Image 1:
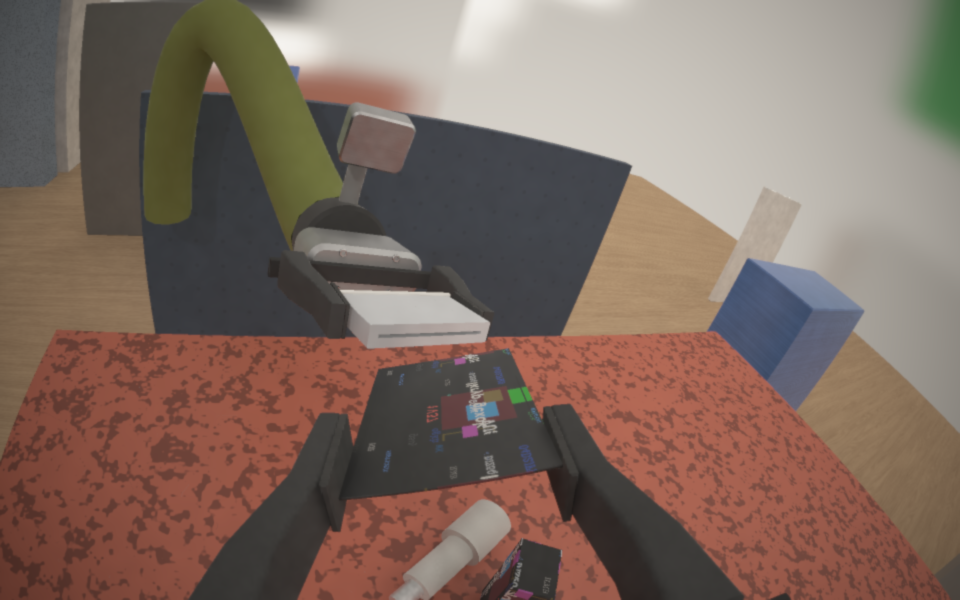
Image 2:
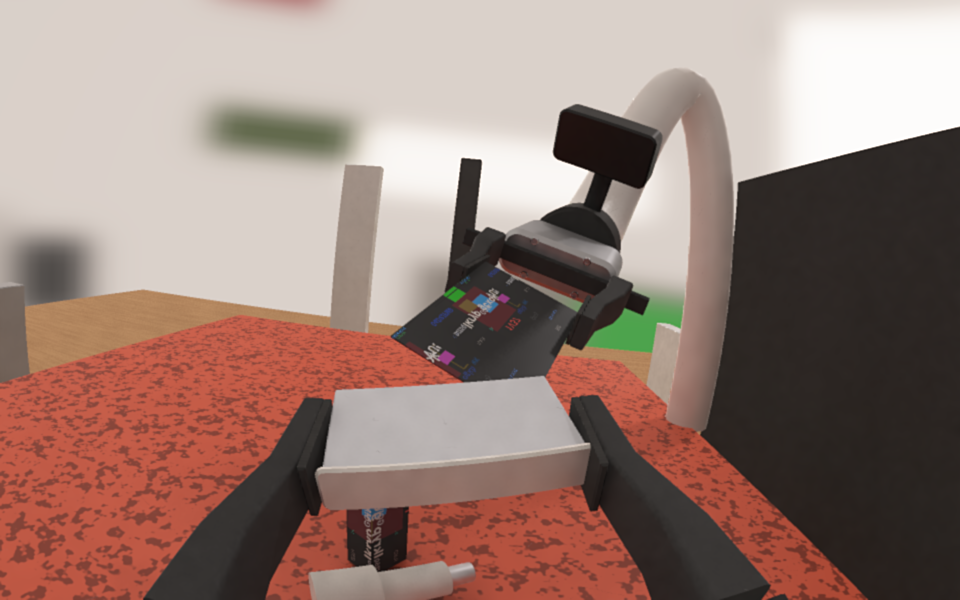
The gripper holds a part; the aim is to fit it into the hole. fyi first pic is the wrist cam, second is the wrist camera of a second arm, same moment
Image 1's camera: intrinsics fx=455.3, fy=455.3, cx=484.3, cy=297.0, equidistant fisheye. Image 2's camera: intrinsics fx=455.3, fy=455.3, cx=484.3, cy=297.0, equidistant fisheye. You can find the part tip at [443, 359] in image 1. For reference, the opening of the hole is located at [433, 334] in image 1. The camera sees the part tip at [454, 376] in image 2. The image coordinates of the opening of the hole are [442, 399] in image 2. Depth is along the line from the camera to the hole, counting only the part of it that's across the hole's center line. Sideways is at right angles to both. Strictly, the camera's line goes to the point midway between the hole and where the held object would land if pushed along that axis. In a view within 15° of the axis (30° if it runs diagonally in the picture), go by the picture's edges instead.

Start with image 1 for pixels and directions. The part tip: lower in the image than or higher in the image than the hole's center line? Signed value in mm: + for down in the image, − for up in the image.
5.7

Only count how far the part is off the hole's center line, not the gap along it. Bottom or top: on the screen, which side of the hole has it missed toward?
bottom

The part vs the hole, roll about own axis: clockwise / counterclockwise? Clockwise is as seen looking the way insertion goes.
counterclockwise

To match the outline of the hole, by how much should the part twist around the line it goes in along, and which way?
Clockwise, 21°.

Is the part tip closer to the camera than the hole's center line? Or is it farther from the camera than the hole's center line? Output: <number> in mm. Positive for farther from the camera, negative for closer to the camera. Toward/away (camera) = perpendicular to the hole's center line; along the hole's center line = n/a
-3.5

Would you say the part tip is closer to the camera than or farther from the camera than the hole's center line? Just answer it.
closer

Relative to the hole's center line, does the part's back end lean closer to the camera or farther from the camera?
closer

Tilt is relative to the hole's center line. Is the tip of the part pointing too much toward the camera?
No

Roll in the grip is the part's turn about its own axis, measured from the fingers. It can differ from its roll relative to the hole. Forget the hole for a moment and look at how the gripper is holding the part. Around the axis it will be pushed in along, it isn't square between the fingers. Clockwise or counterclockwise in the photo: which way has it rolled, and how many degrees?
counterclockwise, 8 degrees

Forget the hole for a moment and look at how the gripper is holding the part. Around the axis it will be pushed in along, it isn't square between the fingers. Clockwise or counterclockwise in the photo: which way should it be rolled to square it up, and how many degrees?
clockwise, 8 degrees
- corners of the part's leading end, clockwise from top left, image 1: [381, 368], [505, 348], [505, 350], [382, 370]
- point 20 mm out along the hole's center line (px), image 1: [459, 354]
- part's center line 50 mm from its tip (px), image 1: [445, 416]
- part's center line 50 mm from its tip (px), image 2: [506, 317]
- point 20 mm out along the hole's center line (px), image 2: [436, 367]
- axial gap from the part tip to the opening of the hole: 18.0 mm
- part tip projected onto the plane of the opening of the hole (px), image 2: [462, 405]
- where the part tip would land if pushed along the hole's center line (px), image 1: [420, 341]
